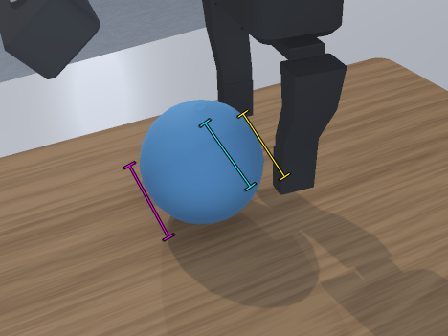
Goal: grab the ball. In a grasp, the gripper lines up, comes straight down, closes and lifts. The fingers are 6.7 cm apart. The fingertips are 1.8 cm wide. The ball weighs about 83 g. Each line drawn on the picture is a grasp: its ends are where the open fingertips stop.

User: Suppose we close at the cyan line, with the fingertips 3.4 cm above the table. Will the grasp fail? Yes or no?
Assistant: No
